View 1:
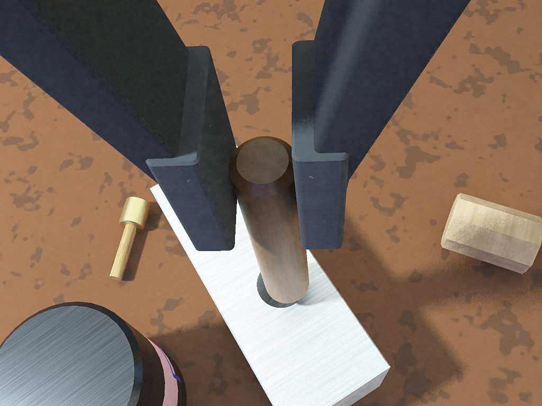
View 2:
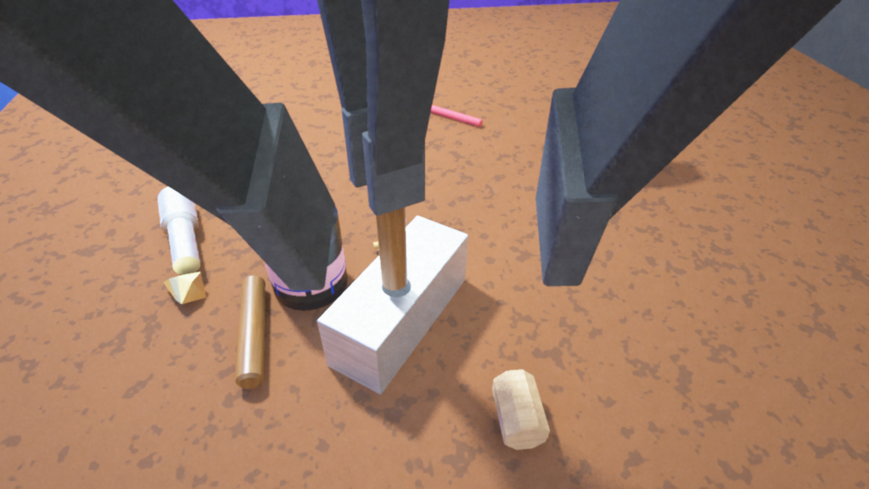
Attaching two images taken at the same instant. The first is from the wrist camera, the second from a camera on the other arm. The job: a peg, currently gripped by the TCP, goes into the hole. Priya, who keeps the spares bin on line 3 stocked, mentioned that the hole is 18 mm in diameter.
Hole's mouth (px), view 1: (281, 283)
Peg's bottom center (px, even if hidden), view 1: (287, 283)
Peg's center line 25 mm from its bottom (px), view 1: (282, 257)
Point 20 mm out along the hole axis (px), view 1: (276, 264)
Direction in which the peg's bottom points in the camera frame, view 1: [0.09, 0.45, 0.89]
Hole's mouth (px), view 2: (396, 286)
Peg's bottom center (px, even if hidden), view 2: (394, 283)
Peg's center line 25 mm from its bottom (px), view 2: (392, 251)
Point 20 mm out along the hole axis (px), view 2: (395, 261)
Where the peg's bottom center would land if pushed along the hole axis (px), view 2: (395, 290)
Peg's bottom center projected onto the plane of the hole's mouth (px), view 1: (288, 289)
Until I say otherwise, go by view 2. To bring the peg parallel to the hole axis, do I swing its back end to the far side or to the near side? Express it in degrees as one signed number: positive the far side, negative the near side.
0.0
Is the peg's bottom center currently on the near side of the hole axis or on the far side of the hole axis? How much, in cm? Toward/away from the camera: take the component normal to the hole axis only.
0.32 cm to the near side
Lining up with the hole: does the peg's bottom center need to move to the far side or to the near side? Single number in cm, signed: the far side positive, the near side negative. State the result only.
0.32
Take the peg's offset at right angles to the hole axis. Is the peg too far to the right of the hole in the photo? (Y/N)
N
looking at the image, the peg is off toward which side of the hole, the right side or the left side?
the left side
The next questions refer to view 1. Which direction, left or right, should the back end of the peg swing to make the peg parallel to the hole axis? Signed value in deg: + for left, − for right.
0.0
